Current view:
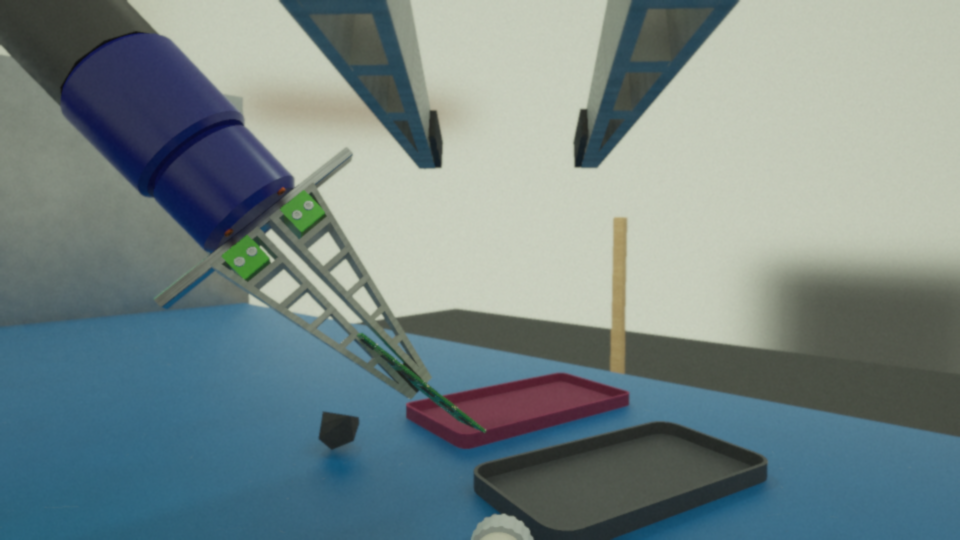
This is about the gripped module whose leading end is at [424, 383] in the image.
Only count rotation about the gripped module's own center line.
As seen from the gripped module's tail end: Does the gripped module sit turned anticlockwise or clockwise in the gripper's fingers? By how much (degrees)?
8° clockwise
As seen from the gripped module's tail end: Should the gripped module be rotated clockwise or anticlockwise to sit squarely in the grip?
anticlockwise
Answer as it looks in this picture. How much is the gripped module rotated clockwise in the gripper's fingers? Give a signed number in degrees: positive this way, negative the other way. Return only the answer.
-8
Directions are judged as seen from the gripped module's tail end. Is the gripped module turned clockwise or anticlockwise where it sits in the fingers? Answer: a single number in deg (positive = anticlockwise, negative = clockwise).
-8
